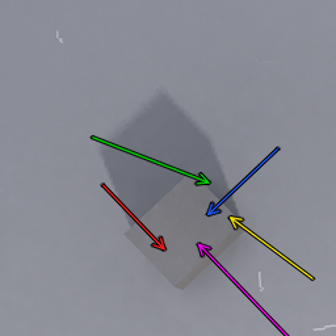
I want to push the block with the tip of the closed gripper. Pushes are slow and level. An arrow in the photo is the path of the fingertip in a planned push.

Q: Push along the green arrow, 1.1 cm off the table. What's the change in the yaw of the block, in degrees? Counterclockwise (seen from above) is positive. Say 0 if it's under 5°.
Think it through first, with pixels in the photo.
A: The push goes from (92, 137) to (208, 182).
In the photo, it goes mostly right.
The center of mass is at (186, 232).
The push's line passes above the center of mass.
Pushing right, above the center of mass, turns it clockwise.
Answer: -29
